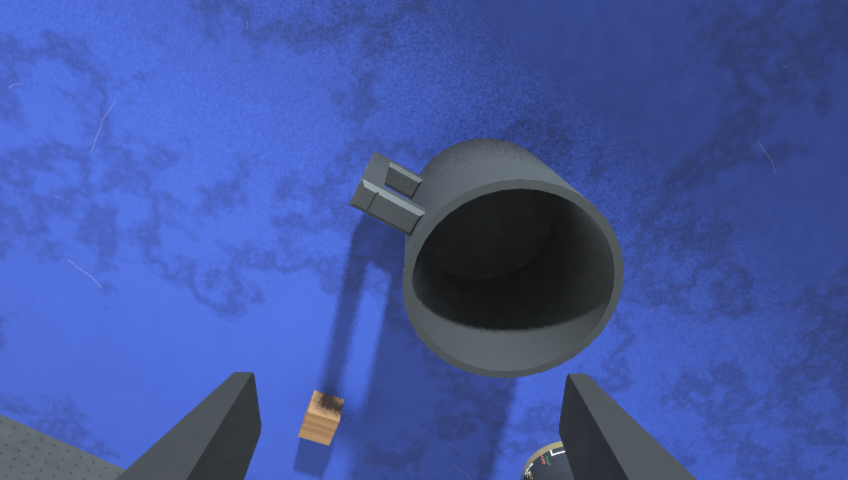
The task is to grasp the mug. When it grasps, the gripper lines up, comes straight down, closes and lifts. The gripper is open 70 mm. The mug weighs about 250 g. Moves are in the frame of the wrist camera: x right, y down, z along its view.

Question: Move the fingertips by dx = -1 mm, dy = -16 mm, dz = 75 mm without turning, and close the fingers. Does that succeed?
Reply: No.

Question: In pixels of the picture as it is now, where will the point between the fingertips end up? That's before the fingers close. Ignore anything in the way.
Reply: (413, 293)
